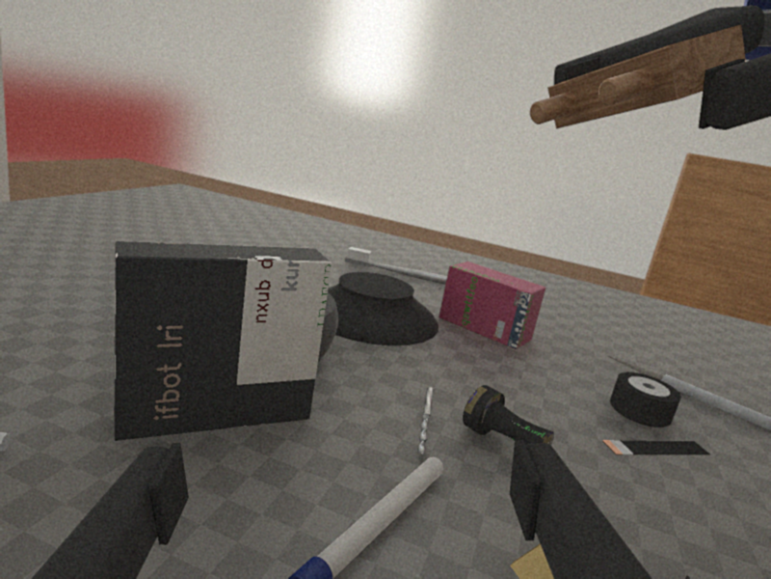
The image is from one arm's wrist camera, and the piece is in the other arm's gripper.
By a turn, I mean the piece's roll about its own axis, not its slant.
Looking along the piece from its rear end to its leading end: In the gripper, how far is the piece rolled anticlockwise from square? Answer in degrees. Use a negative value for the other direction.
-16

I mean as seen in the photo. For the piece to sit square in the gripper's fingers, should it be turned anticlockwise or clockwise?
clockwise

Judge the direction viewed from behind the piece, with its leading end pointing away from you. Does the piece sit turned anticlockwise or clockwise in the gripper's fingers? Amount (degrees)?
clockwise, 16°
